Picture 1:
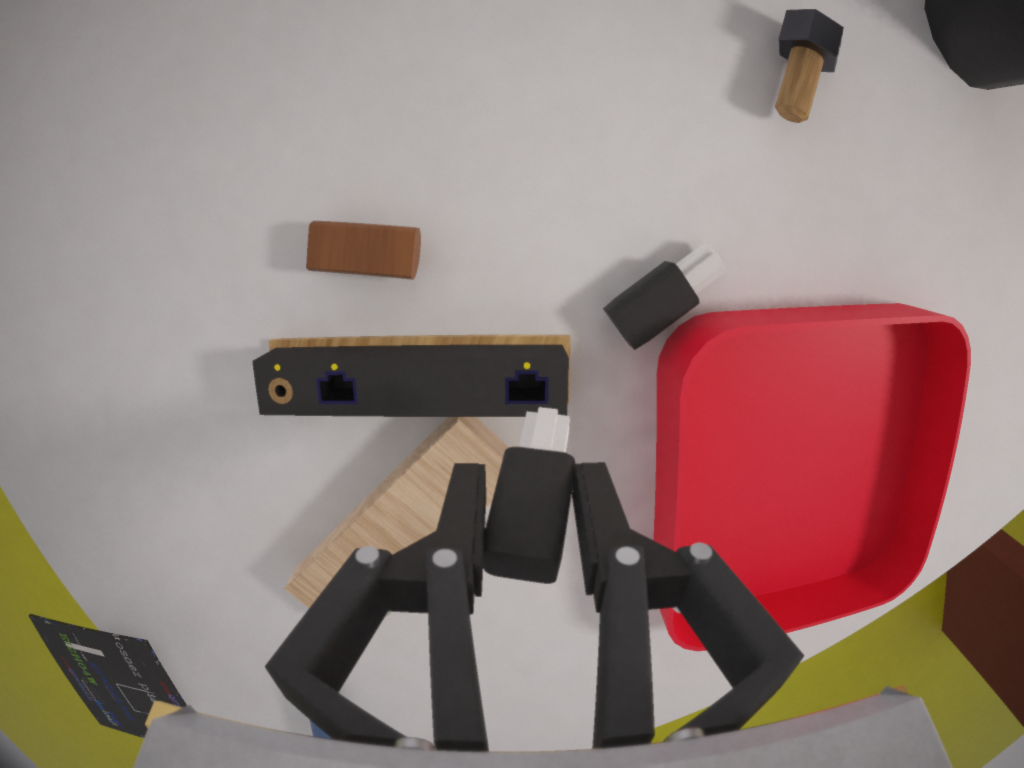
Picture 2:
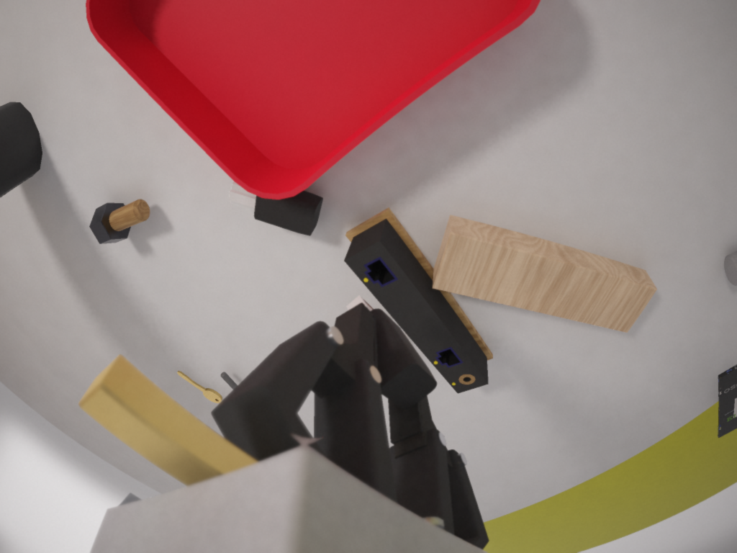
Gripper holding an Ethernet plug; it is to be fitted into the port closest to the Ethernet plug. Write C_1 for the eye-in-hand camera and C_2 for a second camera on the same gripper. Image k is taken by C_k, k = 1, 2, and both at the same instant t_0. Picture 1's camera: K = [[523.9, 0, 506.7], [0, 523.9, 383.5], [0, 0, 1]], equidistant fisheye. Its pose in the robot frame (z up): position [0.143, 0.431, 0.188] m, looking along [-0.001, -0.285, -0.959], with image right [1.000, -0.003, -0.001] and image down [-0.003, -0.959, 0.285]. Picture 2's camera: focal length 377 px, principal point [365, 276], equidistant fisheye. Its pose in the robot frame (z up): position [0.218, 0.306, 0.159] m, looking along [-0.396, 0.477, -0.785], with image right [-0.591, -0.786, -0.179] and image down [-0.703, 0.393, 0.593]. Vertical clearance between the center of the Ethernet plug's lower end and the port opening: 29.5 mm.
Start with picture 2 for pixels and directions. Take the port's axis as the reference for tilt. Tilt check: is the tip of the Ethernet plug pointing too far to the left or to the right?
left
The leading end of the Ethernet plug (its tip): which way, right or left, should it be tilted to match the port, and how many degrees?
Right, 27.3°
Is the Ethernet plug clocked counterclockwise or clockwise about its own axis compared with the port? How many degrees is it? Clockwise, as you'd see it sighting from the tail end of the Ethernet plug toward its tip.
0.2° clockwise
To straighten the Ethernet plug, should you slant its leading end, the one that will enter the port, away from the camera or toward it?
toward
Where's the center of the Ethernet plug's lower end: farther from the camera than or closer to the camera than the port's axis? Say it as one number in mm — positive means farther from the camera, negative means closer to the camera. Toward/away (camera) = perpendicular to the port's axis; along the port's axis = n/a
-3.0
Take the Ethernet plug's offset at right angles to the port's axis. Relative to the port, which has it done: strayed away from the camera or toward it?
toward
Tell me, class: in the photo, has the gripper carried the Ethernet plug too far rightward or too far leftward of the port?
It has carried it too far leftward.
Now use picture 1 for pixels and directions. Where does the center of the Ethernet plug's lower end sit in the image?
[548, 421]
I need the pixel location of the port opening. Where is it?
[526, 390]
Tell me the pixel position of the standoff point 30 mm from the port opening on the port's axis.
[530, 423]
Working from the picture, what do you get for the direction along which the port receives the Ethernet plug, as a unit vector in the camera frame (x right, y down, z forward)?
[0.00, -0.28, 0.96]
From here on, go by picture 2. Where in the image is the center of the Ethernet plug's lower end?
[361, 308]
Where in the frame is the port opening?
[381, 272]
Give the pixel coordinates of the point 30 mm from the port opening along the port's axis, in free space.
[369, 317]
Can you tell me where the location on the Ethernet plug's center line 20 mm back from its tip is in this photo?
[380, 339]
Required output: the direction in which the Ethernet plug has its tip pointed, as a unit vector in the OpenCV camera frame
[-0.33, -0.46, 0.82]
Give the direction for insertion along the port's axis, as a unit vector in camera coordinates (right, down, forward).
[0.18, -0.59, 0.78]
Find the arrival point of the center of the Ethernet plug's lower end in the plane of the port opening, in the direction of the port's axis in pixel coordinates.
[374, 264]
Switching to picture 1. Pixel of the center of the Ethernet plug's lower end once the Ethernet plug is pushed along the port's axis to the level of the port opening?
[541, 389]
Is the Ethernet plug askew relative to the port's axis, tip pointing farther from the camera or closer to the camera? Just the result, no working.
Closer
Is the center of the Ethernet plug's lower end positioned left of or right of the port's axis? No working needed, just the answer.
Right
